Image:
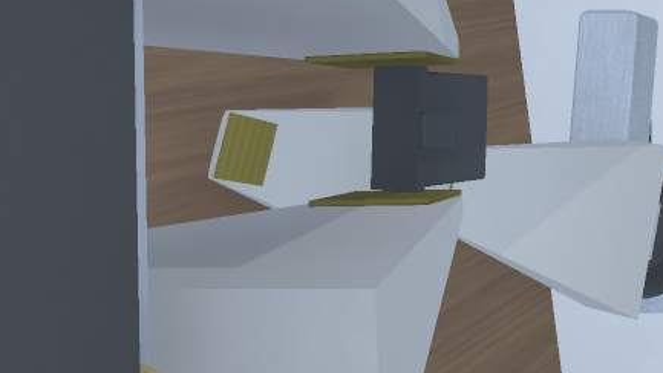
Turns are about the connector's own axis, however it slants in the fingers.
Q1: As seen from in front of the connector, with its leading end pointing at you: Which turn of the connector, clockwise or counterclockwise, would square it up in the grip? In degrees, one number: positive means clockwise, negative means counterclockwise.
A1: 4
